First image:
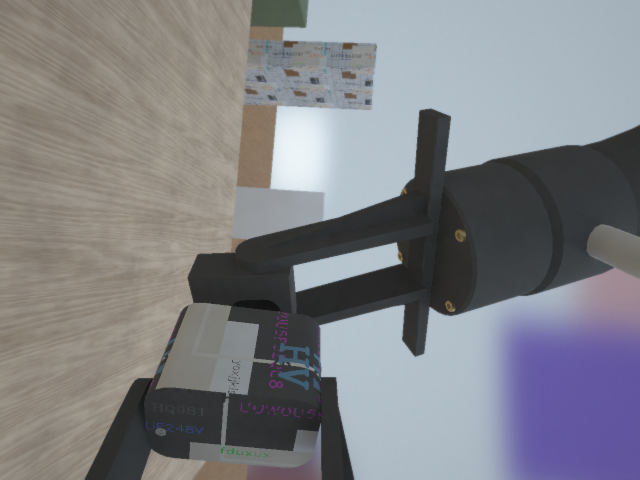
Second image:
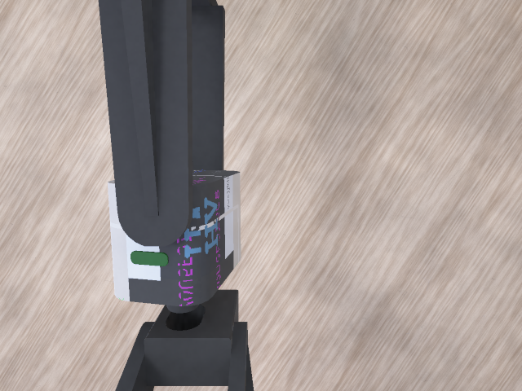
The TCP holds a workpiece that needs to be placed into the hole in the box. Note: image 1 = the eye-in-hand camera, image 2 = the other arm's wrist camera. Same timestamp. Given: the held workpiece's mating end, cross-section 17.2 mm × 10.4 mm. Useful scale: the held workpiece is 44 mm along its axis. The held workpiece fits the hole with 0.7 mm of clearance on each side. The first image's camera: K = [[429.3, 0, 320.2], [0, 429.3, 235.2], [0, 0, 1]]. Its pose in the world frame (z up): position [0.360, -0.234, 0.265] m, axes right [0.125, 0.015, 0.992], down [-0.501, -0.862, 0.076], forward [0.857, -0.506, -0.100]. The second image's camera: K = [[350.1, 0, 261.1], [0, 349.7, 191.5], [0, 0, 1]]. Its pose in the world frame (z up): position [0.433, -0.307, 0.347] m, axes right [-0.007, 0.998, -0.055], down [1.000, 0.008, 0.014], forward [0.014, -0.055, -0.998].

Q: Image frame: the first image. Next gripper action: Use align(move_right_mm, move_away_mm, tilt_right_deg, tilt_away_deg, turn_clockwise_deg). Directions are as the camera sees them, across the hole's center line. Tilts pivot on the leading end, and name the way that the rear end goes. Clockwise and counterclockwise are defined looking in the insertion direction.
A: align(0.1, 0.4, 0, 0, -11)
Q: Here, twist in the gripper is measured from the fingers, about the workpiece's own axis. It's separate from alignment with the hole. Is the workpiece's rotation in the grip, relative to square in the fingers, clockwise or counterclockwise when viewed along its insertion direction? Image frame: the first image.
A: Clockwise
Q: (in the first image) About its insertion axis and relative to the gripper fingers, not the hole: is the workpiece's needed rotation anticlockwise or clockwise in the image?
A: anticlockwise
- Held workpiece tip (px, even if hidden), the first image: (253, 321)
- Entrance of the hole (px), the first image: (254, 312)
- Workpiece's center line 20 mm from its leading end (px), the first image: (245, 364)
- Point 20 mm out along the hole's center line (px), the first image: (247, 352)
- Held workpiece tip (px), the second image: (186, 301)
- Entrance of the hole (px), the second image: (186, 315)
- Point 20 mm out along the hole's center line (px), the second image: (184, 260)
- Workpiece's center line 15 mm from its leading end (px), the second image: (185, 260)
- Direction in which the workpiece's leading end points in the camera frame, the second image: [0.00, 0.99, 0.15]
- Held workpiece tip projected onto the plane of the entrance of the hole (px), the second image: (187, 315)
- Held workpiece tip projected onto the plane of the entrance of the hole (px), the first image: (254, 311)
